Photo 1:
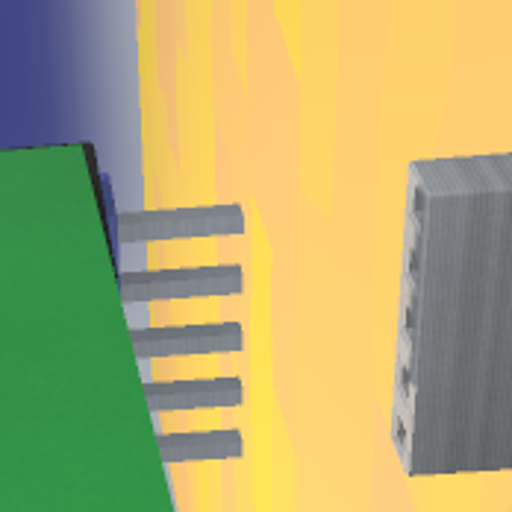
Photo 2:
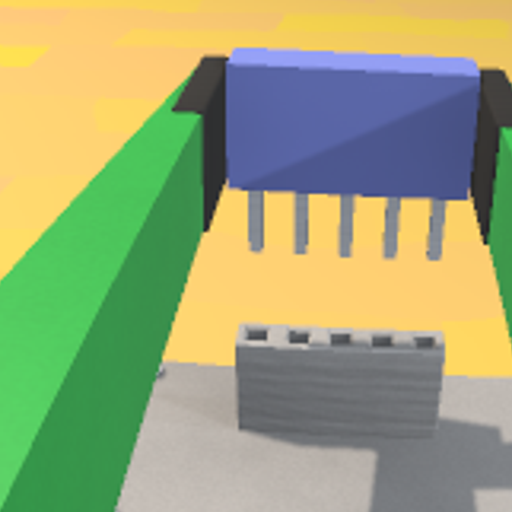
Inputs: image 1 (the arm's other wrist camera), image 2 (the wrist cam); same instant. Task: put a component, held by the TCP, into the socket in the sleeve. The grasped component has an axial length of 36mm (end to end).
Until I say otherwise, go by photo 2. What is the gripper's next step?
It's lined up and straight, so push it straight in.
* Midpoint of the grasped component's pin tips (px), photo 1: (241, 336)
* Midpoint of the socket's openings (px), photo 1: (406, 325)
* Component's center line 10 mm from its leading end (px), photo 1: (153, 342)
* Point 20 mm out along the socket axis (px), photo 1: (228, 338)
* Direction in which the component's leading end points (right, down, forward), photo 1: [0.99, -0.08, -0.06]
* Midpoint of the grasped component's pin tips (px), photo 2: (344, 253)
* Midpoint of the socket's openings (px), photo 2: (340, 337)
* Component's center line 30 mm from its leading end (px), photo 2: (352, 96)
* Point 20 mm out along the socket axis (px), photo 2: (344, 247)
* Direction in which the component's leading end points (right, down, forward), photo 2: [-0.05, 0.95, 0.30]
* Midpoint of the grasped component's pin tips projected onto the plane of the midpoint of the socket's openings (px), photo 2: (341, 337)
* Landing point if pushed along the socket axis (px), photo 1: (406, 323)
